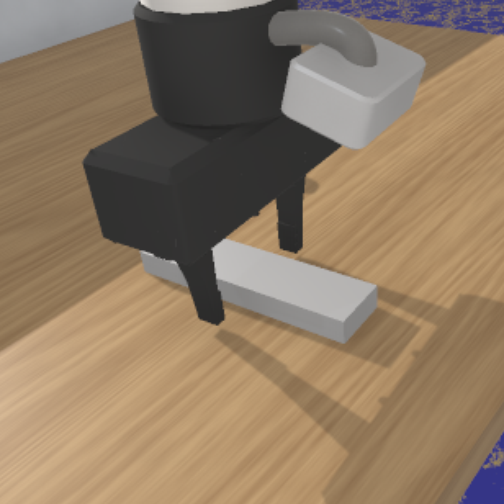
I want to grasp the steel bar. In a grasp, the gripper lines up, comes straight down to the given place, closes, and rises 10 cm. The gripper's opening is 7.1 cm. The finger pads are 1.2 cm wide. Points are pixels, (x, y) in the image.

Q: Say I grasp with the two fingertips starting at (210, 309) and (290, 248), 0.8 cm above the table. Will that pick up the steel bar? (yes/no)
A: yes
